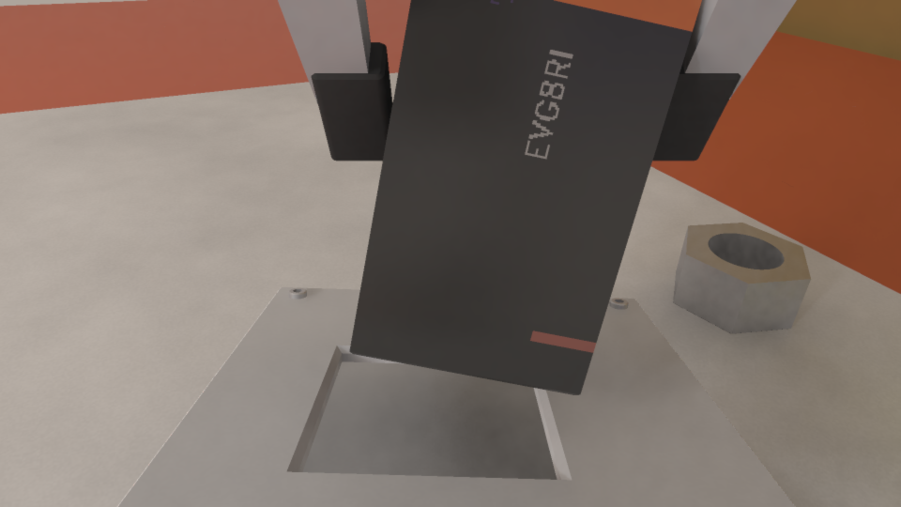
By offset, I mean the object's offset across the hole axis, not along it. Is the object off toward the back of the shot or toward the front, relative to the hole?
Toward the back
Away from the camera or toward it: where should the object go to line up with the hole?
Toward it
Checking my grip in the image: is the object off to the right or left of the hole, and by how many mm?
Right, 4.4 mm
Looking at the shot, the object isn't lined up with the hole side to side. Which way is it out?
Right
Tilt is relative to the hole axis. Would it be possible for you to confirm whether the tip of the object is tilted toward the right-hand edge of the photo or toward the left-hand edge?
It is tilted toward the left-hand edge.
